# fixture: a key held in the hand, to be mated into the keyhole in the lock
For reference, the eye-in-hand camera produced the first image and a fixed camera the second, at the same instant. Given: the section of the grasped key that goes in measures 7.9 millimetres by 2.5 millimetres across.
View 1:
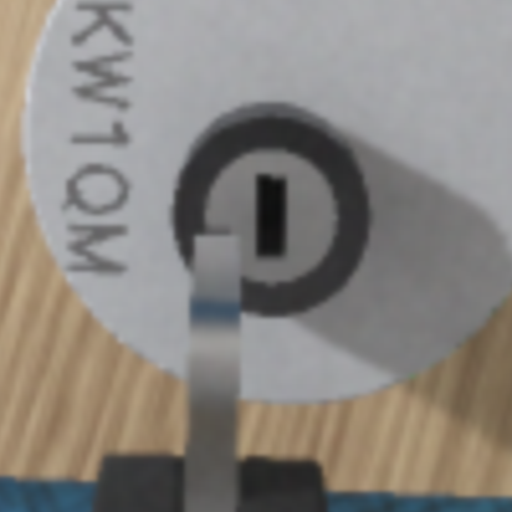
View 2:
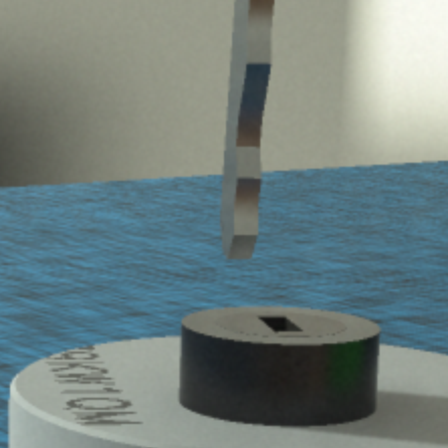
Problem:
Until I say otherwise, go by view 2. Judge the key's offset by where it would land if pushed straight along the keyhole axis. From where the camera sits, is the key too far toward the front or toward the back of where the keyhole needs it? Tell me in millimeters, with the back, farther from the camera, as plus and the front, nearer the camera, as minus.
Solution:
-3.7 mm
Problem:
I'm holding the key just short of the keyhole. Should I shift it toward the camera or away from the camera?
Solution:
I should shift it away from the camera.
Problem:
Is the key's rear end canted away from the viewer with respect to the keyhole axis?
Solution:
no
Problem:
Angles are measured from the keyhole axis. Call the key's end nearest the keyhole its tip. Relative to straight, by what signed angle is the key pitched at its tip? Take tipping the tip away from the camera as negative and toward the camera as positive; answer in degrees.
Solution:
-2°
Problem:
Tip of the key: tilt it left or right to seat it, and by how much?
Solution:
Right by 2°
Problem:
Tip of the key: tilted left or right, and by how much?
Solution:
Left by 2°
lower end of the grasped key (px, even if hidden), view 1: (216, 258)
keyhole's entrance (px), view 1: (271, 216)
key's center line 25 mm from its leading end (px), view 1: (214, 352)
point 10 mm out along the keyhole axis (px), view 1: (271, 240)
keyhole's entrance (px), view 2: (280, 324)
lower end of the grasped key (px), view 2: (237, 256)
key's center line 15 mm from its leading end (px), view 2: (247, 113)
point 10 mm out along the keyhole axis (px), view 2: (284, 231)
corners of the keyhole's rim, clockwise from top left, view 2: (256, 316), (285, 316), (304, 332), (274, 332)
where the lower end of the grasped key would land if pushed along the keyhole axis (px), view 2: (234, 329)
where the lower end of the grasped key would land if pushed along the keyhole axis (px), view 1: (218, 239)
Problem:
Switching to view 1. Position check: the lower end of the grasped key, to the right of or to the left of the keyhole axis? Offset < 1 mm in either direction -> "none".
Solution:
left
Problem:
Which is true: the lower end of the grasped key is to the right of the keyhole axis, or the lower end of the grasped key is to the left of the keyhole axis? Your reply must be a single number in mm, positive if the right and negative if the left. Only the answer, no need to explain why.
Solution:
-5.6
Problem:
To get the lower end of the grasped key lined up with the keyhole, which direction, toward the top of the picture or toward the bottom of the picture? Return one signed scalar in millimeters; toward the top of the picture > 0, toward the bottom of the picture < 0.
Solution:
2.4
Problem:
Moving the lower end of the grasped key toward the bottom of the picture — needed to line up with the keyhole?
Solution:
no
